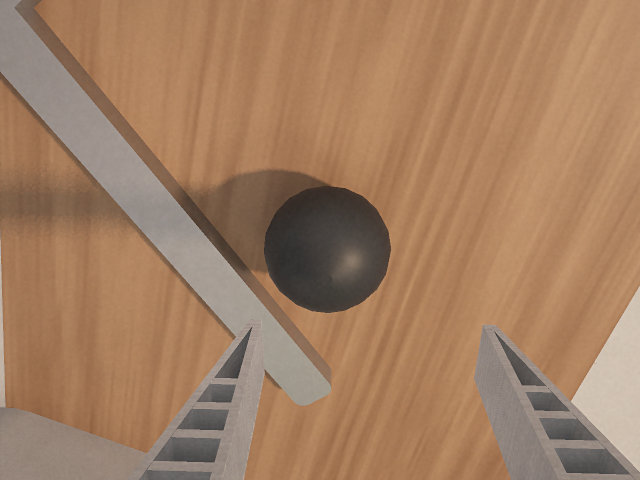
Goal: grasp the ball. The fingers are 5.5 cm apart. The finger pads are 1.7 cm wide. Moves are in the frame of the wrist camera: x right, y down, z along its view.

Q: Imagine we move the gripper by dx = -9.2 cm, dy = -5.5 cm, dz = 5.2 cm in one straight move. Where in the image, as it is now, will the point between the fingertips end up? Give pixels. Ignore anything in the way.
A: [101, 166]

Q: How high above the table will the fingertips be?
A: 3.3 cm

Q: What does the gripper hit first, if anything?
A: Nothing
